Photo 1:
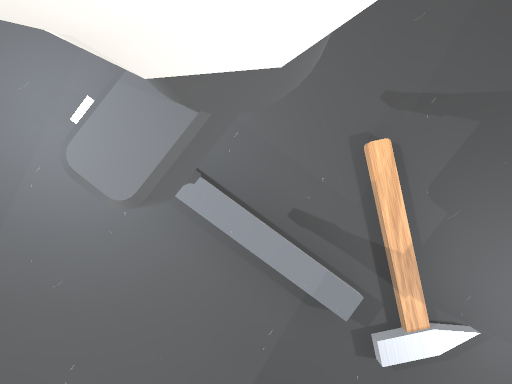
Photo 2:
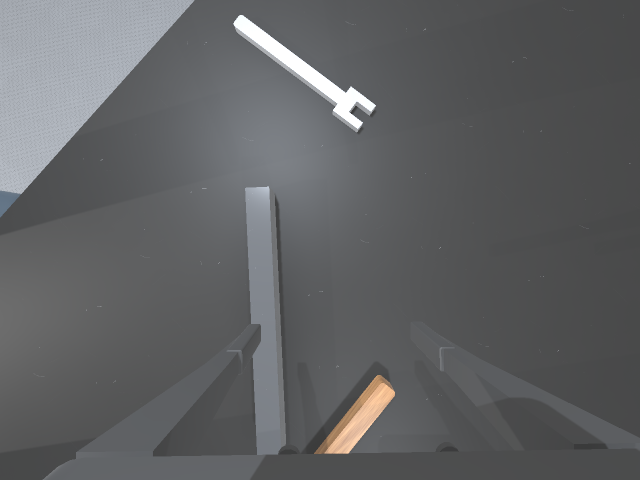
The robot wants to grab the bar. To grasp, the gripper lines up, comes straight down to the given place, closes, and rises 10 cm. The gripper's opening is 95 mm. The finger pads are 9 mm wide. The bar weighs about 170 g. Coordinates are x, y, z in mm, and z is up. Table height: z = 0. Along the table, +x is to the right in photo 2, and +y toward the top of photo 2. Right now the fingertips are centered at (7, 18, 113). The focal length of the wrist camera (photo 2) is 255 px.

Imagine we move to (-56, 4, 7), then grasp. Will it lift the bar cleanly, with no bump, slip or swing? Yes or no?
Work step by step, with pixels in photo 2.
Open fingertips: (223, 309) and (314, 308)
Their height above the table: 7 mm
Way in: clear.
The fingers overlap it by 24 mm from their tips.
Width at the pads: 22 mm
Once gripped, the pads press on it head-on.
Weight: about 170 g
Center of mass: (266, 321), 10 mm horizontally from the middle of where it's gripped
The pads can hold that.
Answer: Yes

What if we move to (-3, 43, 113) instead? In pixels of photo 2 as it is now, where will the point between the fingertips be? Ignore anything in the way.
(319, 292)

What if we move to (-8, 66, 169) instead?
(306, 262)
